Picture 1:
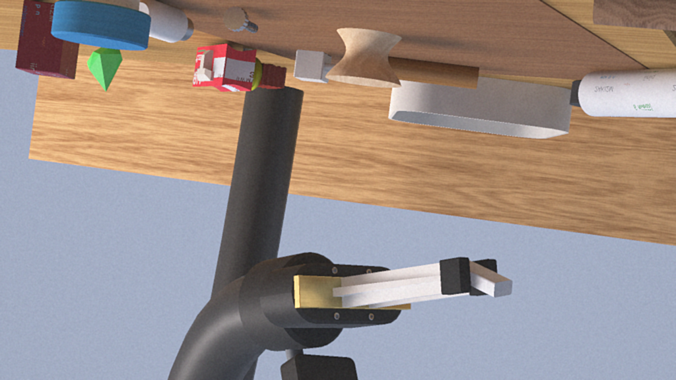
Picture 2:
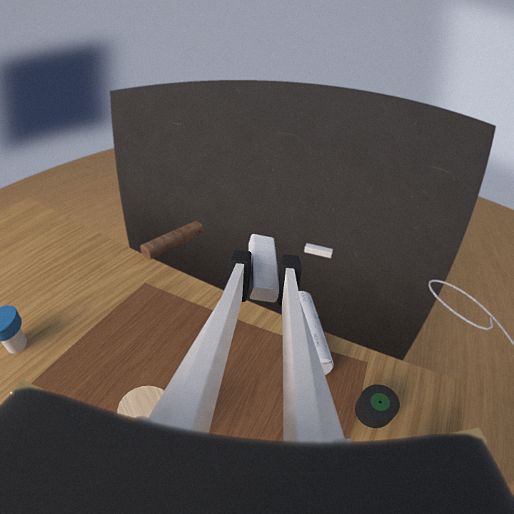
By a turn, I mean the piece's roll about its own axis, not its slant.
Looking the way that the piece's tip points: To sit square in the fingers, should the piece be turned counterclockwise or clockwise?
counterclockwise
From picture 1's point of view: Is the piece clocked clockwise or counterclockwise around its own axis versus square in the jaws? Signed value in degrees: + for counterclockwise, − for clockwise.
13
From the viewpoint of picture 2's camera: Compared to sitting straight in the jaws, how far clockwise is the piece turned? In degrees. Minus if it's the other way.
13
